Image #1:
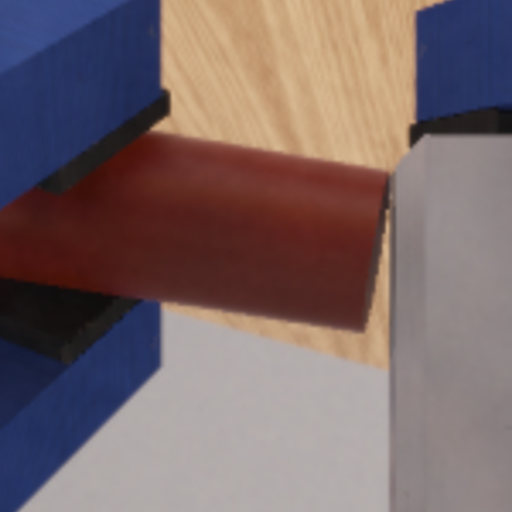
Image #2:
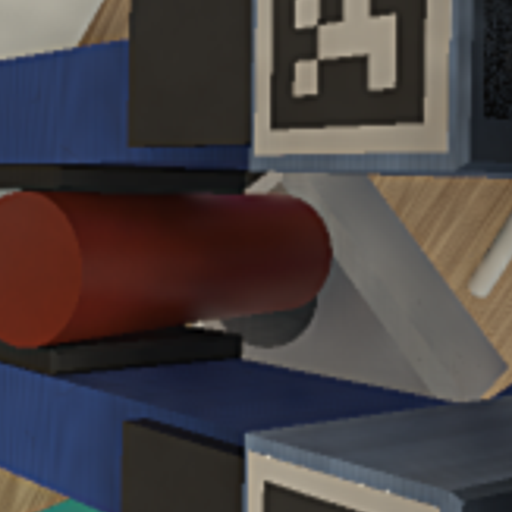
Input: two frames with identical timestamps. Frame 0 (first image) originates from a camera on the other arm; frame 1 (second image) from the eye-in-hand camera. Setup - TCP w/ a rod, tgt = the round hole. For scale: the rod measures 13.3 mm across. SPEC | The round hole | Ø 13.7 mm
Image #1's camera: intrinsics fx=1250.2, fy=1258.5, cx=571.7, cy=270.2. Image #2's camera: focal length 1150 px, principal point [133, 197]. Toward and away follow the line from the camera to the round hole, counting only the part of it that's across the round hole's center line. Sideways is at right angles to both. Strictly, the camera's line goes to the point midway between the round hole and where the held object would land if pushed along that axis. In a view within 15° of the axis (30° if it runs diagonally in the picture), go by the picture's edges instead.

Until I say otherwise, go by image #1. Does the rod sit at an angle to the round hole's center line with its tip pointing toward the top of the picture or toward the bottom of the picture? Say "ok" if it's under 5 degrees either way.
Down
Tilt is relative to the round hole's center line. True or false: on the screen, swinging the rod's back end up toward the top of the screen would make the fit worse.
True
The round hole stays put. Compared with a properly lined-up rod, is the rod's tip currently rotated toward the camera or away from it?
The tip is rotated 4° toward the camera.
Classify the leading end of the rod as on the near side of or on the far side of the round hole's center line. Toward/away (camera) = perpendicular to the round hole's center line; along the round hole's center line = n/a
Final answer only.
Near side
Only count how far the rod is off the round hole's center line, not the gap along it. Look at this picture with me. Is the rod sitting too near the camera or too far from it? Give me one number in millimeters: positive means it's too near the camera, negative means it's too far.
+5.2 mm
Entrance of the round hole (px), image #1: [391, 278]
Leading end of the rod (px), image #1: [377, 252]
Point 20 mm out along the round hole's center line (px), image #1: [145, 278]
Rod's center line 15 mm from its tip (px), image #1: [188, 221]
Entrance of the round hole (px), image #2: [262, 290]
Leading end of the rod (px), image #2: [280, 251]
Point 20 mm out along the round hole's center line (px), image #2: [187, 320]
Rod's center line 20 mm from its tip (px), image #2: [179, 258]
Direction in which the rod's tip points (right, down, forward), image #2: [0.61, 0.00, 0.79]
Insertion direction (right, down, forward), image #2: [0.48, -0.08, 0.88]
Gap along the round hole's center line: 1.3 mm
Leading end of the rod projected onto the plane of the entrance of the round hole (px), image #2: [284, 250]
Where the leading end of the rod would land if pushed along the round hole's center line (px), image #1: [393, 252]
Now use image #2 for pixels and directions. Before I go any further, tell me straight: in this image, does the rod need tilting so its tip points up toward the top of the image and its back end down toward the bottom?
Yes
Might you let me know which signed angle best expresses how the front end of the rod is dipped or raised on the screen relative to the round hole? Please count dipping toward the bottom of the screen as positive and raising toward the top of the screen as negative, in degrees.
+8°
